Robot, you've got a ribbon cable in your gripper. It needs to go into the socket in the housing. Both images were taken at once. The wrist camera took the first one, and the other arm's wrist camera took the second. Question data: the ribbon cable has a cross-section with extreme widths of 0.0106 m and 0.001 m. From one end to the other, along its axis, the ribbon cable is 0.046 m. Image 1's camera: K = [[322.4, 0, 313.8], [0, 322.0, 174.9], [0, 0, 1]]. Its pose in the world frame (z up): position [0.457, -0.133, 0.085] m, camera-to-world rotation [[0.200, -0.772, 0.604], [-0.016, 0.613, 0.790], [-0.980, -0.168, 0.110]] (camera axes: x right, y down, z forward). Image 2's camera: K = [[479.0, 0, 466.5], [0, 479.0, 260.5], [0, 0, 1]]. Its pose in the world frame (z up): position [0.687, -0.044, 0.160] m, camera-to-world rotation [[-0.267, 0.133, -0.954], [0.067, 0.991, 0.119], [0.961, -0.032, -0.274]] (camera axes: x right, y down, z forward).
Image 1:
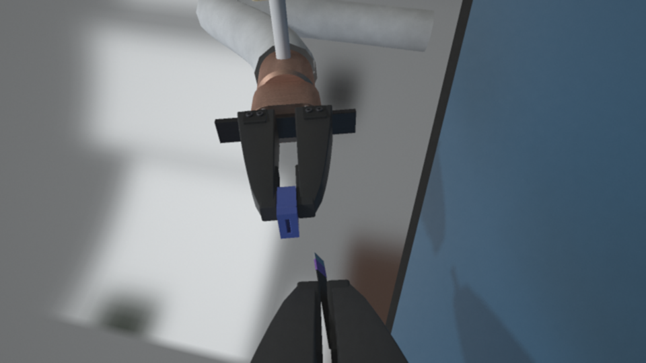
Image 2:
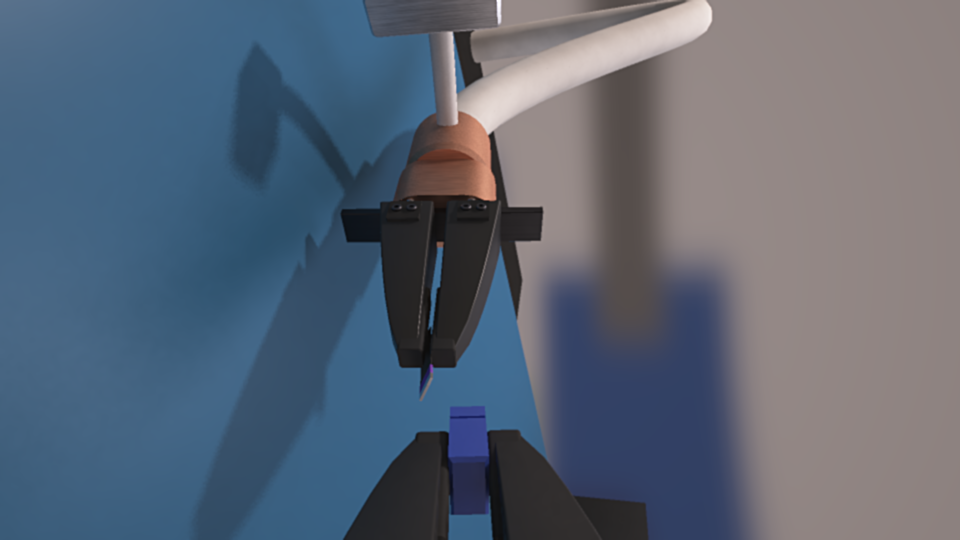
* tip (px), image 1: (318, 256)
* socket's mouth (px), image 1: (288, 226)
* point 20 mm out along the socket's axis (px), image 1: (288, 255)
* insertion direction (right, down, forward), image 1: [-0.07, -0.64, 0.76]
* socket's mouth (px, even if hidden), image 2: (468, 433)
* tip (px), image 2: (426, 389)
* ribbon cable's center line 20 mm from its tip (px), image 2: (426, 363)
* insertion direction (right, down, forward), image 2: [0.01, 0.32, -0.95]
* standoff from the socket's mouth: 23 mm
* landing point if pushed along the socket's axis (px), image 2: (421, 430)
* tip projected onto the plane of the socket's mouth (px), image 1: (315, 222)
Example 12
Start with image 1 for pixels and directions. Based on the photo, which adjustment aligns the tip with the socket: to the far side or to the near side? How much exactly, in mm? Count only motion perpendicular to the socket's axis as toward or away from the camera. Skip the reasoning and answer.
far side, 2 mm
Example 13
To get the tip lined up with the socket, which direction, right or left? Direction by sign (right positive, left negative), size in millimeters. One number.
-15
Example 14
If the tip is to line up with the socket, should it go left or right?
left
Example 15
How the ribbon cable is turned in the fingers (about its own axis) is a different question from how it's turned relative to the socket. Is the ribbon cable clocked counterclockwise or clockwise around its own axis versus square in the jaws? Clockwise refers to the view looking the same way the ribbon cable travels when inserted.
counterclockwise
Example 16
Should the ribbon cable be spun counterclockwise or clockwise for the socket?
Clockwise
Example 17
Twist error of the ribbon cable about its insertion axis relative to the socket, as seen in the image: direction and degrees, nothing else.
counterclockwise 26°
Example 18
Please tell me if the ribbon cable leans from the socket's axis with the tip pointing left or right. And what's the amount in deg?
left, 4°
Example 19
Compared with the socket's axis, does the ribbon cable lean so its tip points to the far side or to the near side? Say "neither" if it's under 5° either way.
neither
